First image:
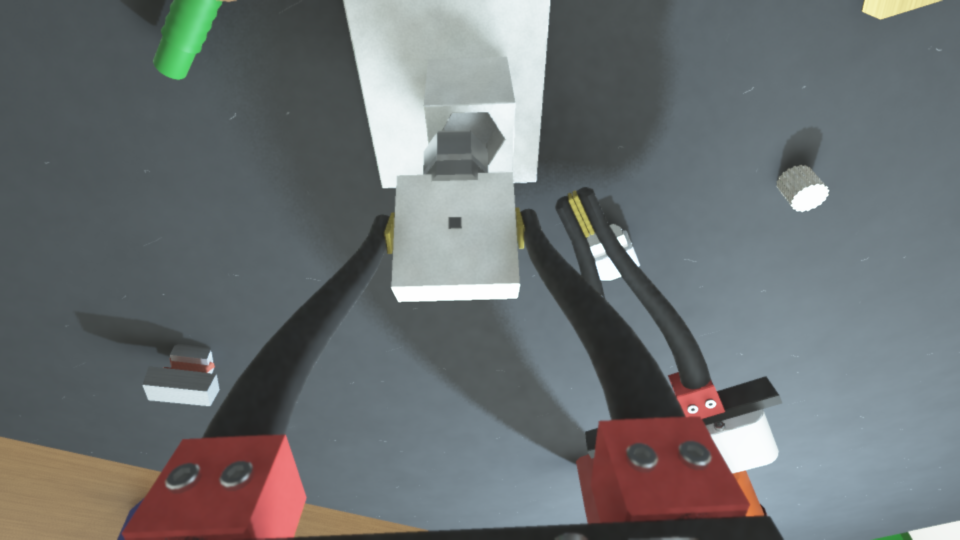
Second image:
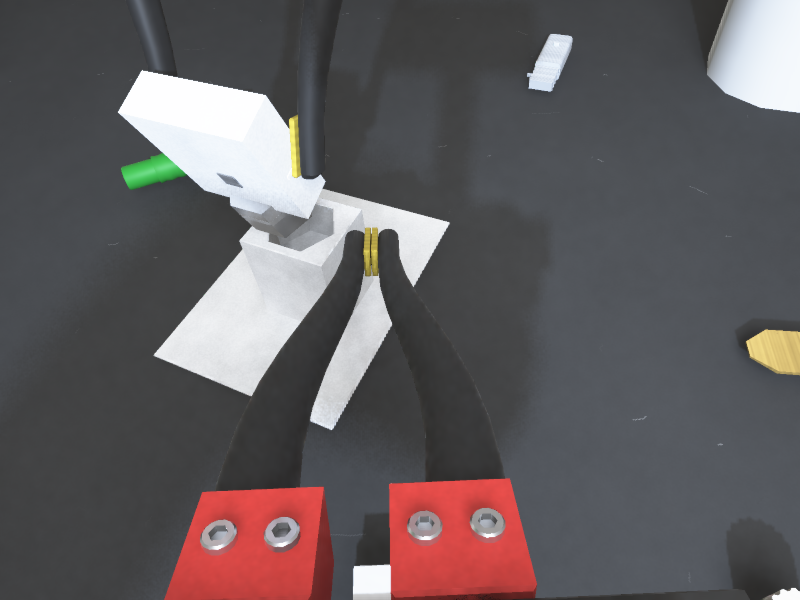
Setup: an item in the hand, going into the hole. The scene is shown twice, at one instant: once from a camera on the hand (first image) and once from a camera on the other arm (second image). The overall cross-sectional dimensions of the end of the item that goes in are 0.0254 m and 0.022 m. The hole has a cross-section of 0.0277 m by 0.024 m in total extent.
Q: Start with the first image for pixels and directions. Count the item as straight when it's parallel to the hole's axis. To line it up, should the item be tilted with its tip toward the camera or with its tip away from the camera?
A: Tilt it 21° with its tip away from the camera.
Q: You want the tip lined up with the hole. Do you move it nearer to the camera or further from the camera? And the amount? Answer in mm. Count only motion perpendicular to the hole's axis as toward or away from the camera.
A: Further, 0.1 mm
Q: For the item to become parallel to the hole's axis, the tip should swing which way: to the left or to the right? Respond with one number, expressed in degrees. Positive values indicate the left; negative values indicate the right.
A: 0
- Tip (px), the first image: (455, 147)
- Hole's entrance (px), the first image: (471, 140)
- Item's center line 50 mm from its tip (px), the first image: (456, 263)
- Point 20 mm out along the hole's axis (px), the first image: (472, 168)
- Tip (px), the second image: (284, 208)
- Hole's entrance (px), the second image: (301, 224)
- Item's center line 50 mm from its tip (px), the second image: (211, 128)
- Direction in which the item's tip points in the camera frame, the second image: [0.23, 0.32, 0.92]
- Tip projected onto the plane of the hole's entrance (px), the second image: (287, 219)
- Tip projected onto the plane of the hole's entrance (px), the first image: (455, 140)
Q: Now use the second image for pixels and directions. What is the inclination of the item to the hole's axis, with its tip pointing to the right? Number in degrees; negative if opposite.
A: +15
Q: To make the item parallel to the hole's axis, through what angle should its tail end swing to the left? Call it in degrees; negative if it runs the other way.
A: -15
